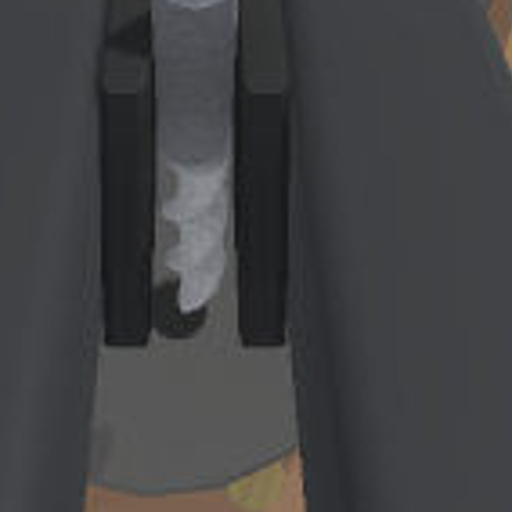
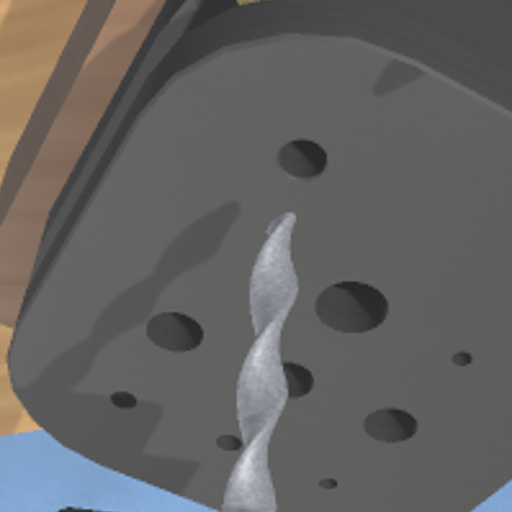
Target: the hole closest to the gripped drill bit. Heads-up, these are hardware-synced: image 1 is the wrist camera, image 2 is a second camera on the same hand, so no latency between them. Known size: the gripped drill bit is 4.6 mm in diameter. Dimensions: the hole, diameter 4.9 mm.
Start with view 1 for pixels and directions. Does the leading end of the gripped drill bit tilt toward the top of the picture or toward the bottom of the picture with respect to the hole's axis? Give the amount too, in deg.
Down, 10 deg
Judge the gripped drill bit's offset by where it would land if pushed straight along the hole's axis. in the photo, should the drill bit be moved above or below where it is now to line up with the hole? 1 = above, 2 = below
2
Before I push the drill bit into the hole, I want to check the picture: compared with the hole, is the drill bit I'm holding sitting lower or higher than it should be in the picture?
higher
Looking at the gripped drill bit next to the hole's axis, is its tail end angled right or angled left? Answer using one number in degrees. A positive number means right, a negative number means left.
-1
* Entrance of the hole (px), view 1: (176, 308)
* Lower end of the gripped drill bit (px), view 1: (194, 285)
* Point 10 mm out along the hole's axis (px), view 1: (178, 298)
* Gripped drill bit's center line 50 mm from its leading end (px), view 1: (194, 25)
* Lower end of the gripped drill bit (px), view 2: (281, 225)
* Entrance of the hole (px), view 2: (302, 160)
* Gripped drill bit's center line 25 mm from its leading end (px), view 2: (255, 450)
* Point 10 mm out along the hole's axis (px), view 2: (295, 227)
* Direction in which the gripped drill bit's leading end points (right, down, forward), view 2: [0.11, -0.88, 0.46]
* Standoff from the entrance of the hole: 8.8 mm
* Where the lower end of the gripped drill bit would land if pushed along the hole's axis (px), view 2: (288, 167)
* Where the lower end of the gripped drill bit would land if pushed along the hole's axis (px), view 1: (192, 295)
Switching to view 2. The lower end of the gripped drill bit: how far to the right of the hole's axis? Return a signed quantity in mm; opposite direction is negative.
-1.4
